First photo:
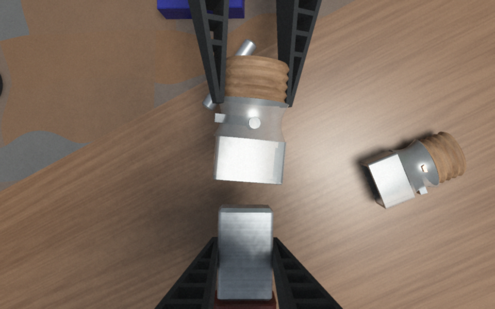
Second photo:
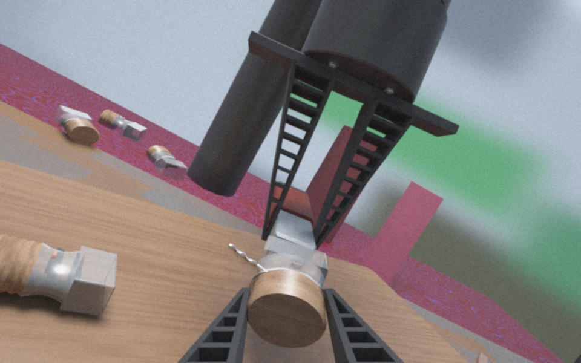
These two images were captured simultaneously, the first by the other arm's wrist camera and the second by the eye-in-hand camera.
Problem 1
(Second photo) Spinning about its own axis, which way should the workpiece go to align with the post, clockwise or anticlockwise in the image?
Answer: It should go clockwise.

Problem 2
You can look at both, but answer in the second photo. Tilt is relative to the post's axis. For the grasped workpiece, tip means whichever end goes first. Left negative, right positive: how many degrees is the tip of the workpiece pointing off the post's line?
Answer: 3°

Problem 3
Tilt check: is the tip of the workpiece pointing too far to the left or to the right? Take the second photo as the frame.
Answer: right

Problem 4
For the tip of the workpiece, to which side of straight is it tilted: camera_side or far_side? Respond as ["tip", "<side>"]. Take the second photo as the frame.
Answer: ["tip", "far_side"]

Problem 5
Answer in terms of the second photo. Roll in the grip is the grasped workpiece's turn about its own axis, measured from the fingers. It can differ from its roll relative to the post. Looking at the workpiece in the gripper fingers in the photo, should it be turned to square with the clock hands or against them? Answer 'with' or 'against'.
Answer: against

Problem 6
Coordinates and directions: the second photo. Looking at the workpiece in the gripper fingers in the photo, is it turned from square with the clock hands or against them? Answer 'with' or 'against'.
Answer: with
